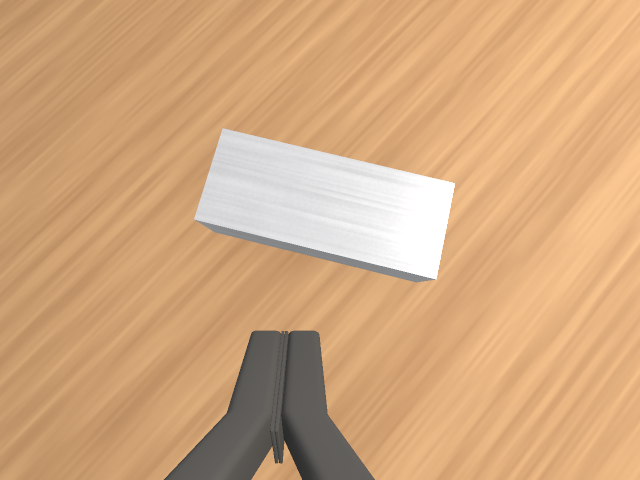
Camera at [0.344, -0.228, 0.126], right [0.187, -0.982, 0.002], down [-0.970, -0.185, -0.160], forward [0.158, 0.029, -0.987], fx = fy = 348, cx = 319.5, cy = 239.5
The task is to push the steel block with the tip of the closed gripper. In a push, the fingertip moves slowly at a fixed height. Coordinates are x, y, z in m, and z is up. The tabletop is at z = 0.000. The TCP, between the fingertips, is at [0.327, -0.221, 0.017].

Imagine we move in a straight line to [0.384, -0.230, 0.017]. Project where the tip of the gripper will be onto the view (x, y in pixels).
[351, 175]

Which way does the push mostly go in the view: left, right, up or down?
up

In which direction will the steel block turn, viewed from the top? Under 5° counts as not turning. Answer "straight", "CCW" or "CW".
CCW
